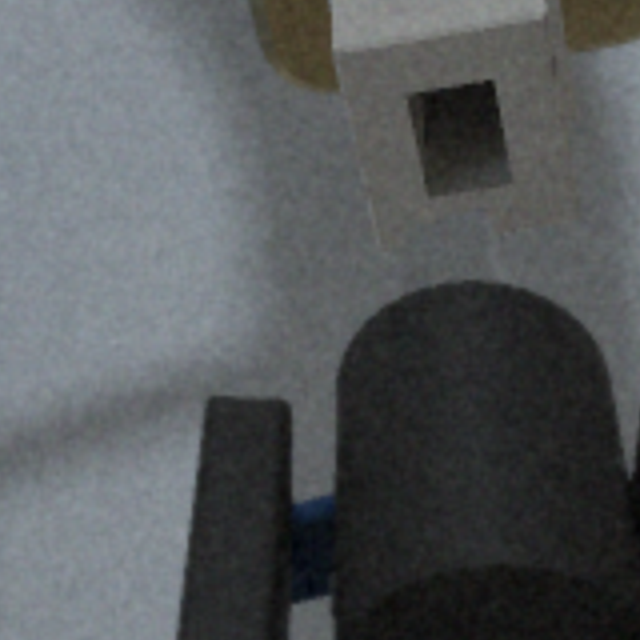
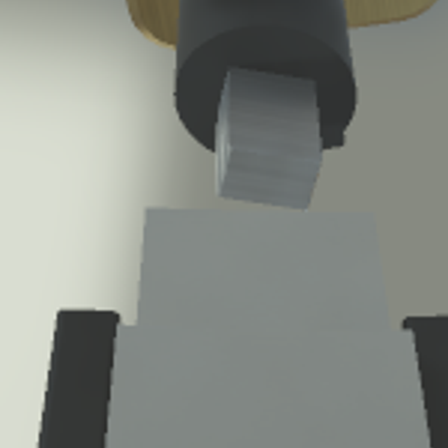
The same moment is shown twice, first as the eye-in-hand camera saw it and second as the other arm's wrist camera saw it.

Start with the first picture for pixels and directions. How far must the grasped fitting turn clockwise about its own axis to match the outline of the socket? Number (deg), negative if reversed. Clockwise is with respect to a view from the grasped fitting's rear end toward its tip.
+9.5
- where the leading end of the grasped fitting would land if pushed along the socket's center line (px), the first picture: [454, 157]
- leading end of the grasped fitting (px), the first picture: [463, 265]
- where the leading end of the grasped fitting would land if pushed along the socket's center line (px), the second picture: [273, 275]
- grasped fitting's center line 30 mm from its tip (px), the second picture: [262, 39]
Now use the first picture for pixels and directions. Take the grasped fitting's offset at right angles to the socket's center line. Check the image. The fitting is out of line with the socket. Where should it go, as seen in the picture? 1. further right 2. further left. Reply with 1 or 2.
1
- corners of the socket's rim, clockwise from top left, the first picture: [405, 94], [493, 79], [513, 184], [428, 198]
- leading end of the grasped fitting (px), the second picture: [269, 180]
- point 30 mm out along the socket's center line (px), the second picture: [251, 114]
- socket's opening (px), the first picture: [460, 140]
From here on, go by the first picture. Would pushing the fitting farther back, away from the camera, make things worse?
Yes
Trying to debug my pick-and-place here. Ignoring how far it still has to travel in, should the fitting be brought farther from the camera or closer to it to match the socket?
Closer
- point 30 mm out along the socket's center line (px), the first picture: [480, 357]
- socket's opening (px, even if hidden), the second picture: [255, 281]
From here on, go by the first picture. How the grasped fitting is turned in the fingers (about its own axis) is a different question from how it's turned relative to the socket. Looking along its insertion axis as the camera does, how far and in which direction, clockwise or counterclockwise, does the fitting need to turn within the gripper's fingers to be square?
It needs to turn 21.0° clockwise in the fingers.
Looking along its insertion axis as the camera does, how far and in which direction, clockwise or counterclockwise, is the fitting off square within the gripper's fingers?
It's 21.0° counterclockwise off square in the fingers.
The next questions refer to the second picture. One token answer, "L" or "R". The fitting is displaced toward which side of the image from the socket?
R
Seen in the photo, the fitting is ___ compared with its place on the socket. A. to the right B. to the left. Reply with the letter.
A
